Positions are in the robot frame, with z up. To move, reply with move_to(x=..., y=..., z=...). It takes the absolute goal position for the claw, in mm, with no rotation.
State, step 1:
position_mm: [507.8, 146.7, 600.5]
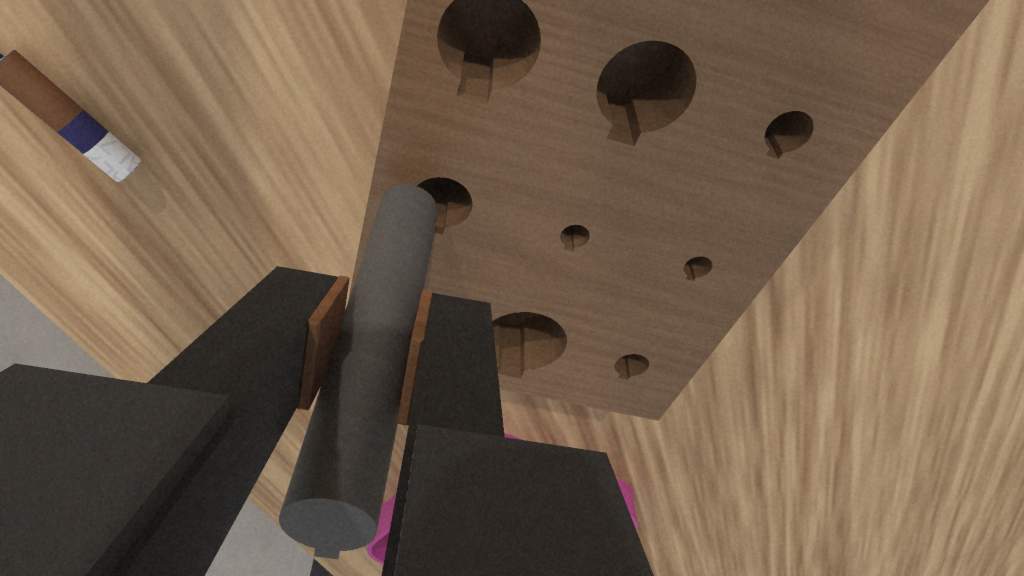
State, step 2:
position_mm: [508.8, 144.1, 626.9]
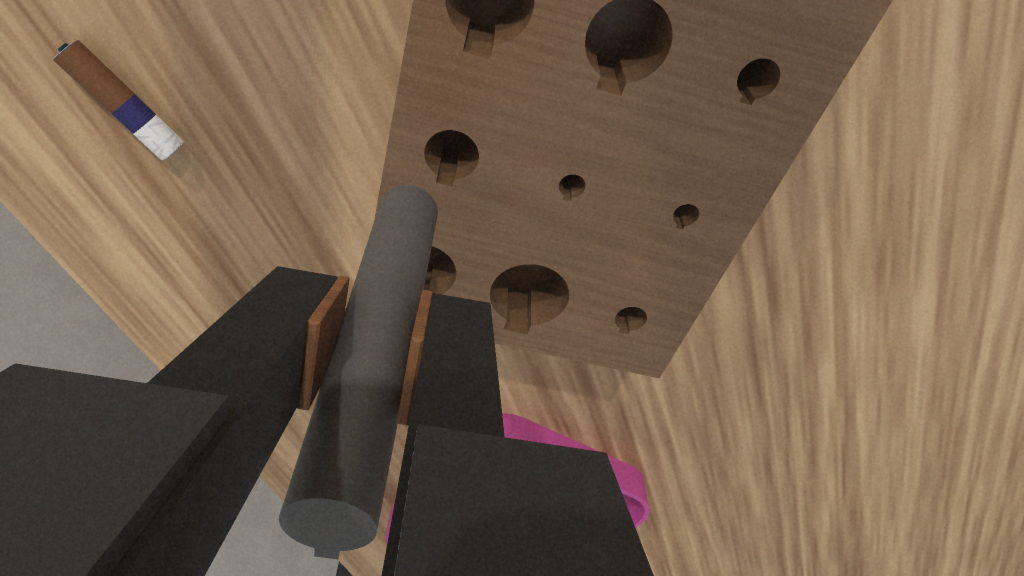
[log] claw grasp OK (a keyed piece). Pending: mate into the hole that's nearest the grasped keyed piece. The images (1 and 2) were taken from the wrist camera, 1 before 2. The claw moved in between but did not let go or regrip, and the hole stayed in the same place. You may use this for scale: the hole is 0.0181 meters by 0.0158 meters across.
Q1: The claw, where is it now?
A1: [508.8, 144.1, 626.9]
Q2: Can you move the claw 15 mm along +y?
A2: move_to(x=508.8, y=159.1, z=626.9)
